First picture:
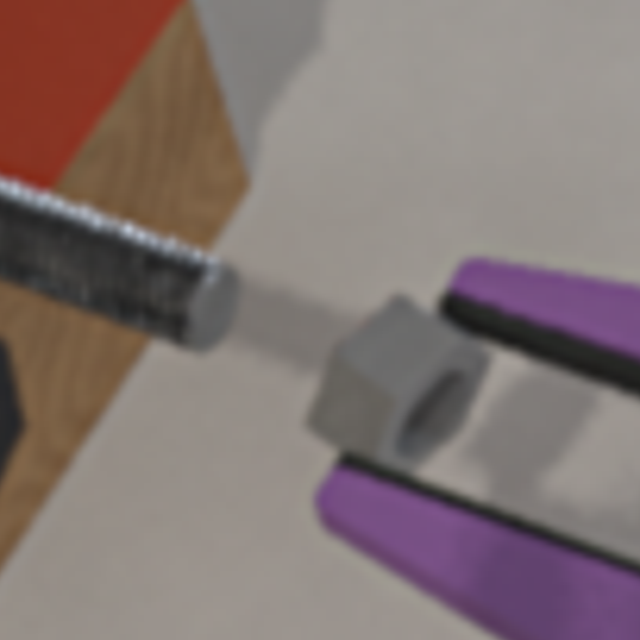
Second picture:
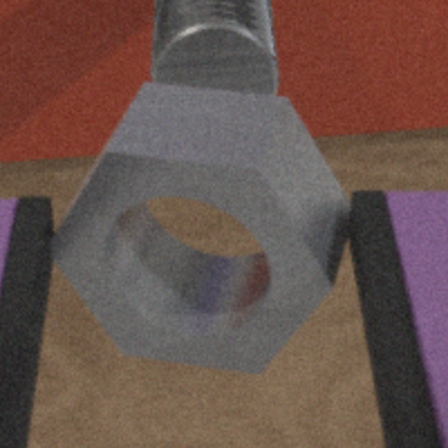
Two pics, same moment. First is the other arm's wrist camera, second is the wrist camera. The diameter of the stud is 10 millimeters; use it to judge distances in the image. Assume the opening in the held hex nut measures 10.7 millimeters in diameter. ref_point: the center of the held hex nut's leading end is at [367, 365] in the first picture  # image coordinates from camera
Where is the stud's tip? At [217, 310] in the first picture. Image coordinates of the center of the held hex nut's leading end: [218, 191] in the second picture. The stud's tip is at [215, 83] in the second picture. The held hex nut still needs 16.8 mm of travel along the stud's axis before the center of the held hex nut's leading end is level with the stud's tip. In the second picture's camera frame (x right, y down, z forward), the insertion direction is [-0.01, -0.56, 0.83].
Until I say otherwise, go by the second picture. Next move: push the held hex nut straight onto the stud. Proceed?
No. Swing the held hex nut's back end 15° right and 5° closer to the camera, pivoting on its leading end. Then push it straight on.
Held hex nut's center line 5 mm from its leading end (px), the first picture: [405, 394]
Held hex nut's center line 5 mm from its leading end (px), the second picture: [200, 235]
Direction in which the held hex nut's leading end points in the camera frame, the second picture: [0.24, -0.62, 0.74]
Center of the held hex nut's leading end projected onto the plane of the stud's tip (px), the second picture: [215, 83]
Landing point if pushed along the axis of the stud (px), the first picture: [217, 310]
